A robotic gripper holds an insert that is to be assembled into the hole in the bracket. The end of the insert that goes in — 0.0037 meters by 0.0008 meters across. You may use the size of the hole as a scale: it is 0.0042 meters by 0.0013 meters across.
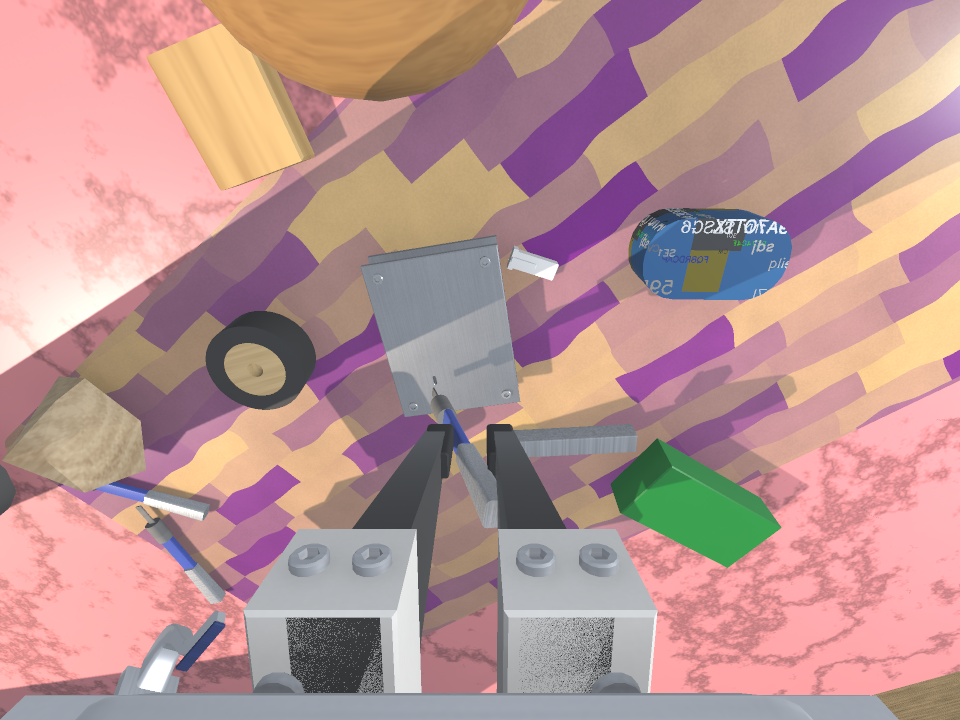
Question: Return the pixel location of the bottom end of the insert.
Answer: [433, 391]
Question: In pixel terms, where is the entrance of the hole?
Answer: [434, 380]
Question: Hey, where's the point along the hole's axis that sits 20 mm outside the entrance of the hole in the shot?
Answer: [430, 406]
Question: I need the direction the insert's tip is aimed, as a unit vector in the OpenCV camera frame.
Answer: [-0.29, -0.32, 0.90]
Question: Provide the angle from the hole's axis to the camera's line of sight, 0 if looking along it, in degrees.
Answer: 31 degrees
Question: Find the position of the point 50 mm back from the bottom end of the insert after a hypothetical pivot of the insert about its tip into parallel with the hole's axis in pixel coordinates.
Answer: [417, 475]
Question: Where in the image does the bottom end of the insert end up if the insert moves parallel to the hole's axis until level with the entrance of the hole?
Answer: [434, 380]
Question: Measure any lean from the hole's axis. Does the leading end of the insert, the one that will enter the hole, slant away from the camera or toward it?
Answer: away
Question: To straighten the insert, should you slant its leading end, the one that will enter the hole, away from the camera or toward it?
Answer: toward
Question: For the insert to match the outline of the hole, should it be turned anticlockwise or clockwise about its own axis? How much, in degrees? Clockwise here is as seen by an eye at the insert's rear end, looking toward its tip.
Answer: Unclear from this view: probably between 1 degree clockwise and 32 degrees anticlockwise. I'd look again from closer, or from another side.
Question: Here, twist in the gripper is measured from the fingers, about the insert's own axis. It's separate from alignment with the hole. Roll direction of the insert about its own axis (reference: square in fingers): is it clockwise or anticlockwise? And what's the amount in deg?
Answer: Hard to tell from this view: probably between 17 degrees clockwise and 15 degrees anticlockwise. I'd look again from closer, or from another side.
